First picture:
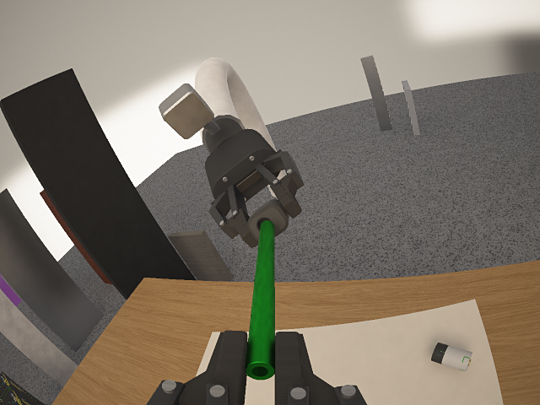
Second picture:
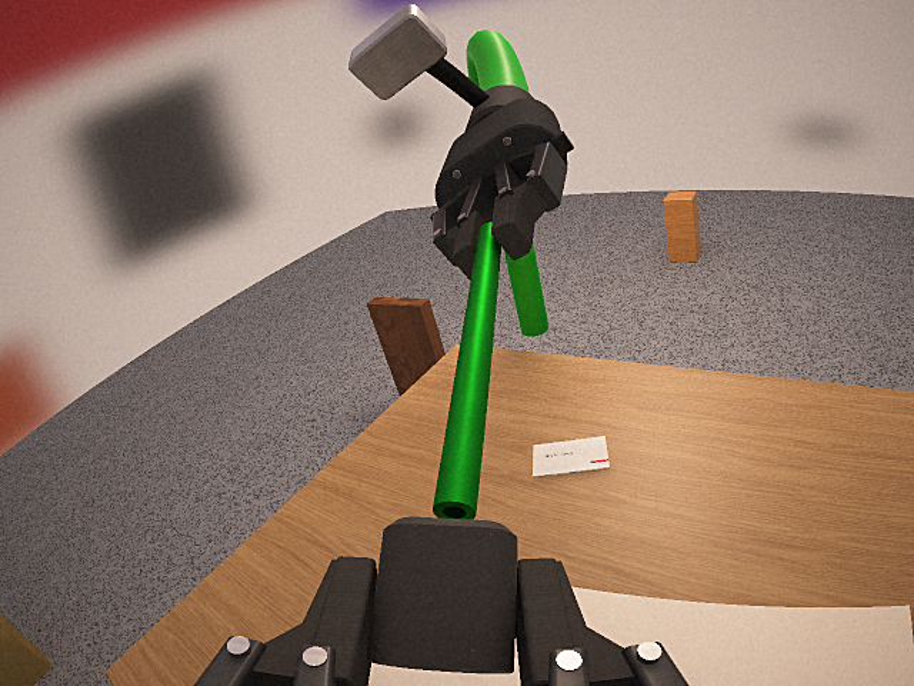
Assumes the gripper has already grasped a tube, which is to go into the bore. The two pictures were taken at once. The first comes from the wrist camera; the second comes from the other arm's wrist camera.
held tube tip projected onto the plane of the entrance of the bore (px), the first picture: [268, 225]
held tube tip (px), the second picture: [454, 512]
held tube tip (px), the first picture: [267, 227]
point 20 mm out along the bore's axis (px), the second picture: [466, 456]
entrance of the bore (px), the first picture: [264, 225]
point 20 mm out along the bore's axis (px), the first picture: [261, 231]
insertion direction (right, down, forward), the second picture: [-0.07, 0.77, -0.63]
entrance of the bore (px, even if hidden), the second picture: [461, 531]
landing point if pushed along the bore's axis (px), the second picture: [452, 533]
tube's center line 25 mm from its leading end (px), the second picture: [465, 432]
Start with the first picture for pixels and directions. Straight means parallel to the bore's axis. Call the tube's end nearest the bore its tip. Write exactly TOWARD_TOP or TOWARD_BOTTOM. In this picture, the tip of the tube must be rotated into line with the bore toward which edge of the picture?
TOWARD_BOTTOM
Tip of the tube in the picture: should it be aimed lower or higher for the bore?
lower
